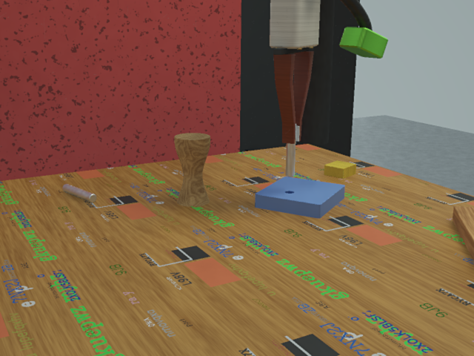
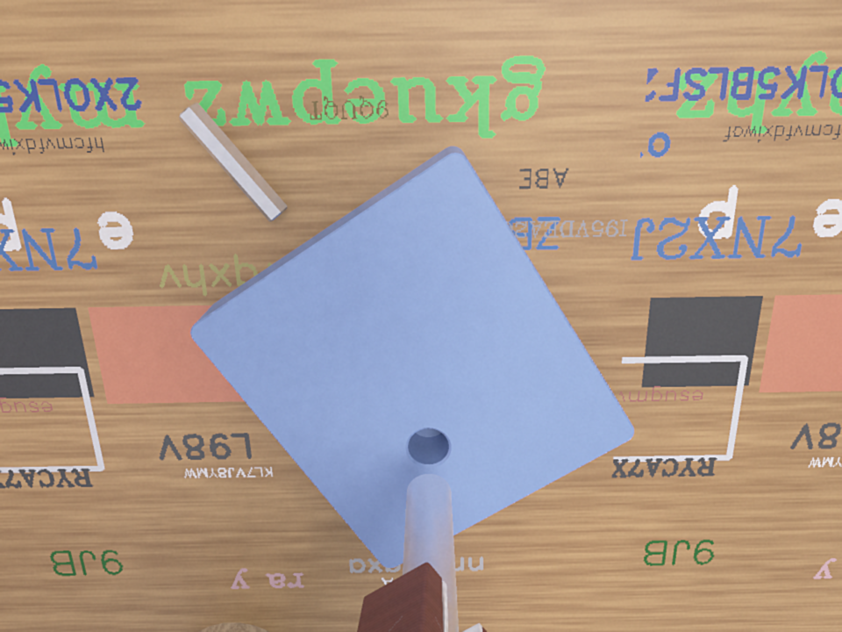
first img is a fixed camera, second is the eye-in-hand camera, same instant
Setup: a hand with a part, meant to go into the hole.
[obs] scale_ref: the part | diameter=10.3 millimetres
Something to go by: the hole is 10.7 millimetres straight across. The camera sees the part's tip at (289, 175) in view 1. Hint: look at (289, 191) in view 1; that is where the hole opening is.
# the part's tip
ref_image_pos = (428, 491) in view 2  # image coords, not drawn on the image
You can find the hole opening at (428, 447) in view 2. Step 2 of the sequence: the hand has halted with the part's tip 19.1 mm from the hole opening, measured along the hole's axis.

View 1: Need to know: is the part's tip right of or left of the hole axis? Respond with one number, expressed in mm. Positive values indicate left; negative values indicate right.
0
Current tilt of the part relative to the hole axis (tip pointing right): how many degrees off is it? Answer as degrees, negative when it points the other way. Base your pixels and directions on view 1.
0
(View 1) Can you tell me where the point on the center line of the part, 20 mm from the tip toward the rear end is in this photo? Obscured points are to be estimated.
(290, 158)
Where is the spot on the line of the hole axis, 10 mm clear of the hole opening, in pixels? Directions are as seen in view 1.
(289, 183)
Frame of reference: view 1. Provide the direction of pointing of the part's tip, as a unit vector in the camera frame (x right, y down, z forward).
[-0.01, 0.96, 0.27]
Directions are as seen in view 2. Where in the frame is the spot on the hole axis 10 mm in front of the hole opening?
(428, 469)
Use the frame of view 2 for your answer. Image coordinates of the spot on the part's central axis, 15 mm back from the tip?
(428, 533)
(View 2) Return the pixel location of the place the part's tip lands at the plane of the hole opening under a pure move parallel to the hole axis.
(428, 448)
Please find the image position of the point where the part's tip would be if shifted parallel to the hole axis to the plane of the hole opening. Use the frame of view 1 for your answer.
(289, 191)
